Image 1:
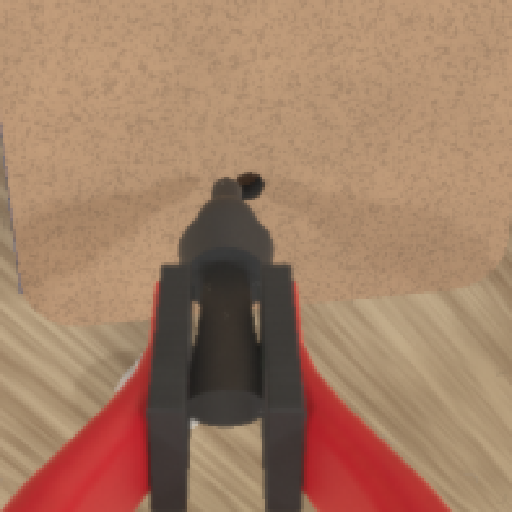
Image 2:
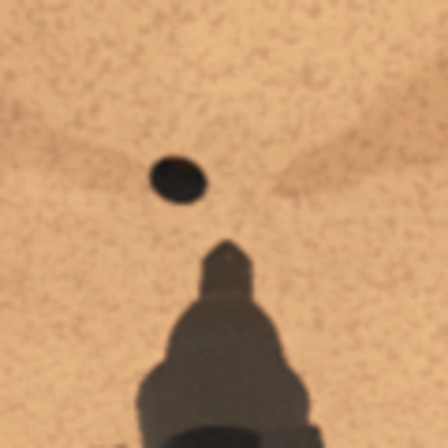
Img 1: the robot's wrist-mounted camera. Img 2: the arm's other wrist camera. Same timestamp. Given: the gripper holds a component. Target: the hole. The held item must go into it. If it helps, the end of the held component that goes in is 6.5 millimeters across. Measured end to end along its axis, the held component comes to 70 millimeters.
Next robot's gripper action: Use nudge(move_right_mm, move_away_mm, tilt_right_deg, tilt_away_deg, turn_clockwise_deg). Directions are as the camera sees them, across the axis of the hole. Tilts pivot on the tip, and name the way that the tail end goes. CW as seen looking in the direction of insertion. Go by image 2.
nudge(-7.6, -2.5, -7, 3, 0)
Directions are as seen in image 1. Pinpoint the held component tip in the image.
[226, 182]
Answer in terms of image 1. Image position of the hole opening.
[248, 186]
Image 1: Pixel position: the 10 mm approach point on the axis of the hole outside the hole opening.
[255, 209]
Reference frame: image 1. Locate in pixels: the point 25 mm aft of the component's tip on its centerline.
[226, 246]
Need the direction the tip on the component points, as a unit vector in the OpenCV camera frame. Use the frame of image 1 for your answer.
[0.00, -0.40, 0.92]
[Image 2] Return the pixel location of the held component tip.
[227, 248]
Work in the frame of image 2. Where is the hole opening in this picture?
[178, 180]
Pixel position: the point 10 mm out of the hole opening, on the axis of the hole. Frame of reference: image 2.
[164, 234]
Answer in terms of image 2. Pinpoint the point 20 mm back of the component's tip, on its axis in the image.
[224, 365]
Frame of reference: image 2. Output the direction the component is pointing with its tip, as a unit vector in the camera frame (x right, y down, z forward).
[0.00, -0.78, 0.63]
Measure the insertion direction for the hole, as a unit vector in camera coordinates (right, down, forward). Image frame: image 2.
[0.12, -0.78, 0.61]
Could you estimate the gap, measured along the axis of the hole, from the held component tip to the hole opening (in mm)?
6.7
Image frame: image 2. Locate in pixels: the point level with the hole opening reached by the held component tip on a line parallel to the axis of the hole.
[235, 212]
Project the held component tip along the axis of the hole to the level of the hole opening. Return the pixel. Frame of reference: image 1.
[222, 167]
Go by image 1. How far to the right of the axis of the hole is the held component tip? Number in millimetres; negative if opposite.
-4.6
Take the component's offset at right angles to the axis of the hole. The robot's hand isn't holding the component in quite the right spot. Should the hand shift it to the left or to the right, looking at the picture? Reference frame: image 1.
It should shift it to the right.
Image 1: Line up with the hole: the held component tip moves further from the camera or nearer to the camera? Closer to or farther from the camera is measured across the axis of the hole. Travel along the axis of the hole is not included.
further
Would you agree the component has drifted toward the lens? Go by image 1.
Yes
